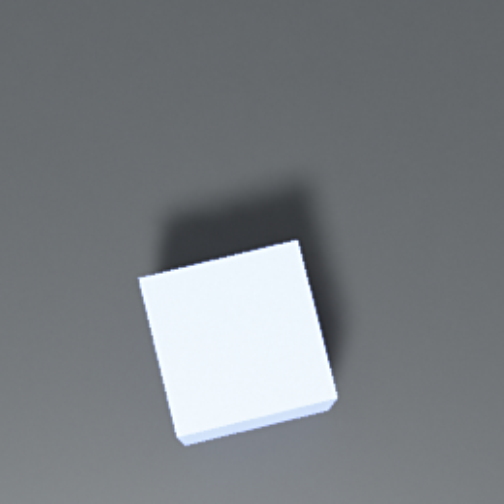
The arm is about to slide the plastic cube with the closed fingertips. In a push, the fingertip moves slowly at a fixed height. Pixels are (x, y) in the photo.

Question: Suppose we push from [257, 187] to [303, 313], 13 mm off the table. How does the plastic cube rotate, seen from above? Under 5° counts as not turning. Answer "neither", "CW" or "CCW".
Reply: CW
